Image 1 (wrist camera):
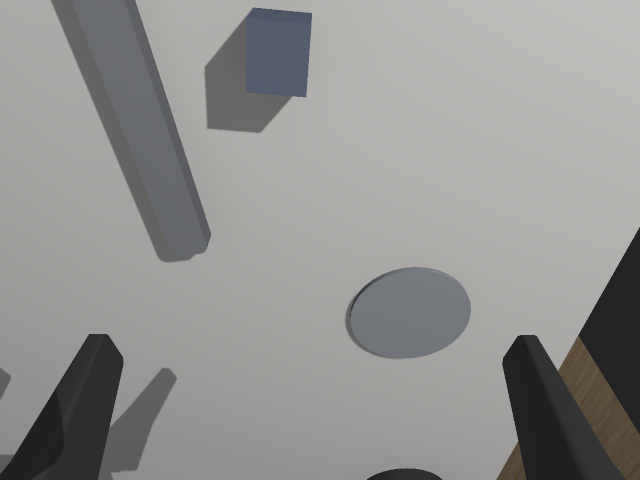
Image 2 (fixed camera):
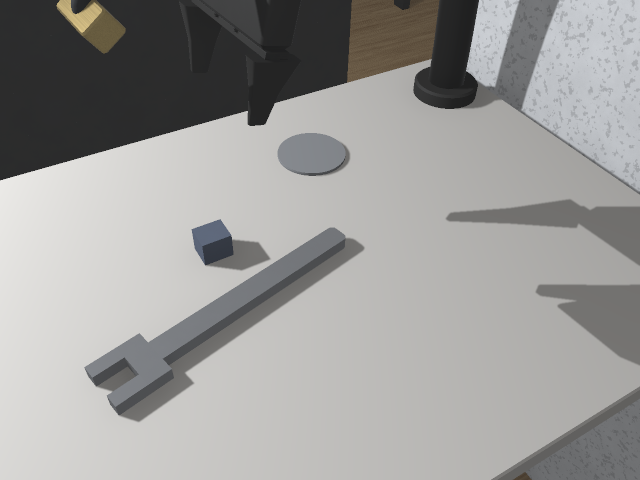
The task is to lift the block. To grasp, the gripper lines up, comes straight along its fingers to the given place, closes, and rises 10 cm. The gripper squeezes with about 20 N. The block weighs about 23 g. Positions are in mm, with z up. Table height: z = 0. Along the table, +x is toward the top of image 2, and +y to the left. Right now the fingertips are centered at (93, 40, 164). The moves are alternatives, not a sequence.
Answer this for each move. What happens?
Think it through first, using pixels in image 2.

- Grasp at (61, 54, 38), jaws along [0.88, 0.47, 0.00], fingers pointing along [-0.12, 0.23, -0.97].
Open fingertips: (201, 193) and (238, 254)
Their height above the table: 38 mm
Way in: clear.
Between the pads: nothing. They close 8 mm short of it.
Answer: The fingers miss it, and close on air.

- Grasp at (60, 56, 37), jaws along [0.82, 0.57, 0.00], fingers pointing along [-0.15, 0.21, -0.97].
Open fingertips: (194, 196) and (242, 254)
Their height above the table: 37 mm
Way in: clear.
Between the pads: nothing. They close 7 mm short of it.
Answer: The fingers miss it, and close on air.
